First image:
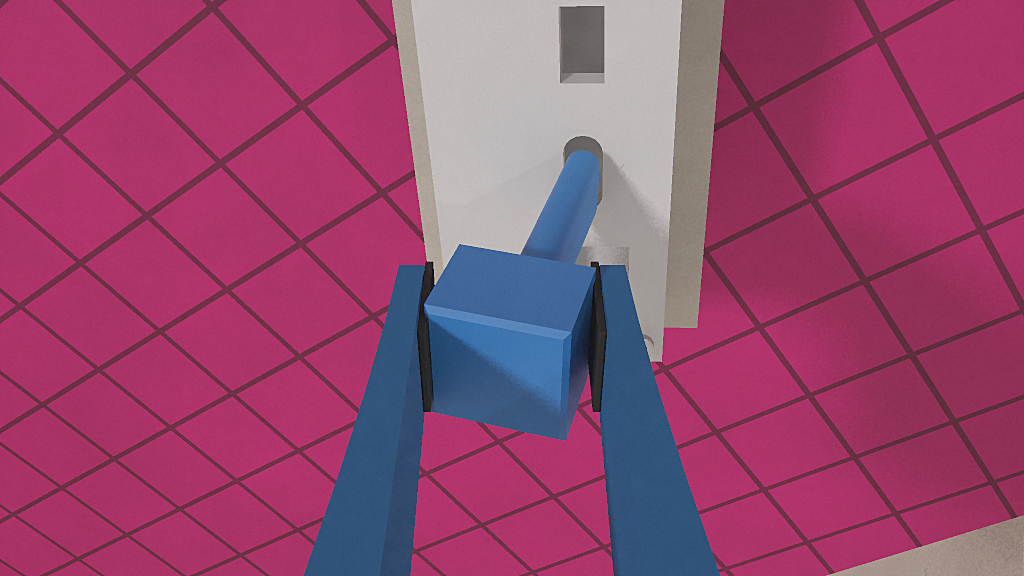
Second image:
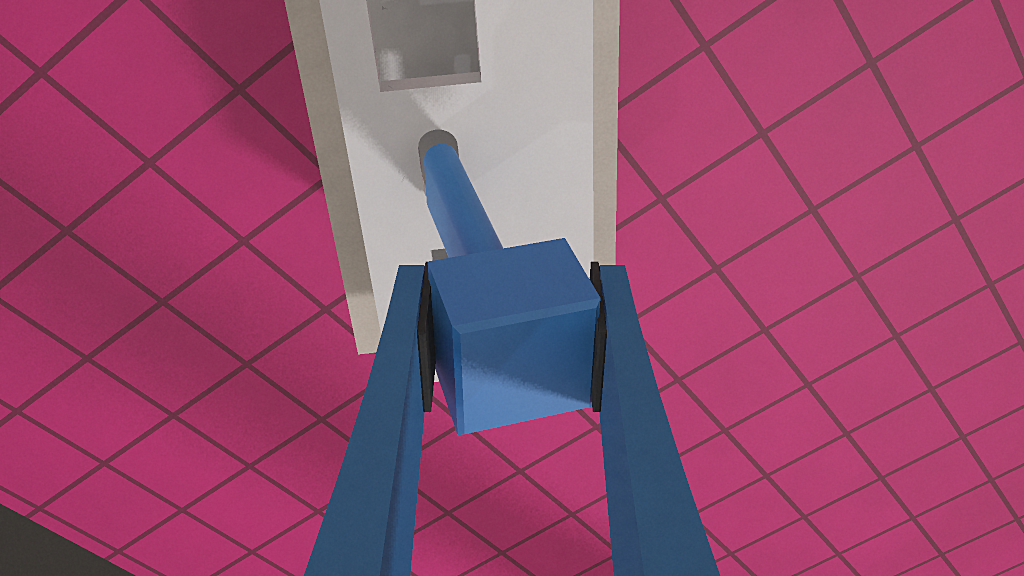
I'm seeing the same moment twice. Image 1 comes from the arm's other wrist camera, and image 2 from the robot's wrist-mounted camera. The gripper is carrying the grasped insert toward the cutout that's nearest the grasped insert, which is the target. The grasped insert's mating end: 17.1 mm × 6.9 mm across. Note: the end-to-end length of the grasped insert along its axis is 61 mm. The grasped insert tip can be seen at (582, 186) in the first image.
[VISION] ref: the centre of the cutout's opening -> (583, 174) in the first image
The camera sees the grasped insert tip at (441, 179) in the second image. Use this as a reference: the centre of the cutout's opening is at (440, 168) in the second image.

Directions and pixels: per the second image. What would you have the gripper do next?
Tilt the grasped insert's tail end 10.5° left, pivoting on its leading end. Turn it 3.1° counterclockwise, as seen from its tail end. Then guide it straight in.
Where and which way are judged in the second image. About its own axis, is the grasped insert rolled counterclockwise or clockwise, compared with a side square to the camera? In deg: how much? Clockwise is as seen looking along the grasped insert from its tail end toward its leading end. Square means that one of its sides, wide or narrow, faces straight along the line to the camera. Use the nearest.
Clockwise, 18.1°
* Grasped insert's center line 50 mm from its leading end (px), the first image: (515, 334)
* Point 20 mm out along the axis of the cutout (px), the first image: (578, 226)
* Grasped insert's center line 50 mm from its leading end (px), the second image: (508, 328)
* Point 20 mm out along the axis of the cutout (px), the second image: (445, 220)
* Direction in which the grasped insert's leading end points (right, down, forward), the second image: [-0.28, -0.59, 0.75]
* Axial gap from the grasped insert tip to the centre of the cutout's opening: 4.8 mm
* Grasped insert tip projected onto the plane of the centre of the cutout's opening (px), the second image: (440, 168)
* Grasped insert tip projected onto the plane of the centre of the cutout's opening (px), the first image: (583, 174)
